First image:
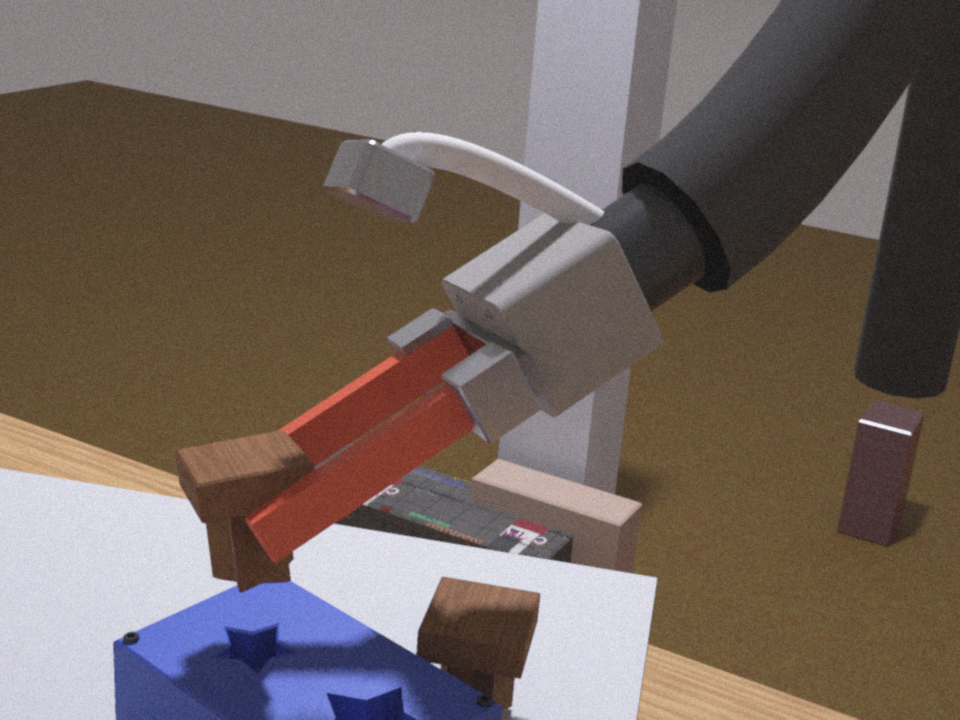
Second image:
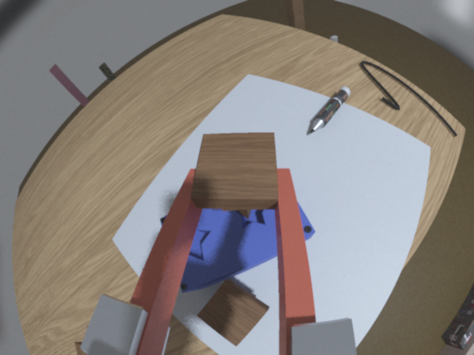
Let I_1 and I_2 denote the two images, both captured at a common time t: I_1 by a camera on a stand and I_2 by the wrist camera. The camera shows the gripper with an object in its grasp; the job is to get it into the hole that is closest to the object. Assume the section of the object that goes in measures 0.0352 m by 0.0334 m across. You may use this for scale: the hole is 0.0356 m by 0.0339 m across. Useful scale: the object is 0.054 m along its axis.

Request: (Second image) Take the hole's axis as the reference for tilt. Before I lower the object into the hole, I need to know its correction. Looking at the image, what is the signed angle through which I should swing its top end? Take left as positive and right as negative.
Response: 9°
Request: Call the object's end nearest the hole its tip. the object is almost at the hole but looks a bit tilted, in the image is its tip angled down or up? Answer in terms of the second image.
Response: its tip is angled down.
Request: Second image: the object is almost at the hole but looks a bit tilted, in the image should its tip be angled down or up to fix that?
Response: its tip should be angled up.
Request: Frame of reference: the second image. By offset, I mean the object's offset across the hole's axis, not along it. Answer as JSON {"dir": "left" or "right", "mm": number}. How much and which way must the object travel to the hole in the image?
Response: {"dir": "right", "mm": 1.2}
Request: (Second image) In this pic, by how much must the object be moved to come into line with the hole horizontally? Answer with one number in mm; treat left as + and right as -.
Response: -1.2 mm
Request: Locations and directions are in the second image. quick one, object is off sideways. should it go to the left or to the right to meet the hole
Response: to the right
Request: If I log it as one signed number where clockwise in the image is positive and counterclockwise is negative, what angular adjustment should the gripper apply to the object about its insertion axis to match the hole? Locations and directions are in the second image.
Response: -26°
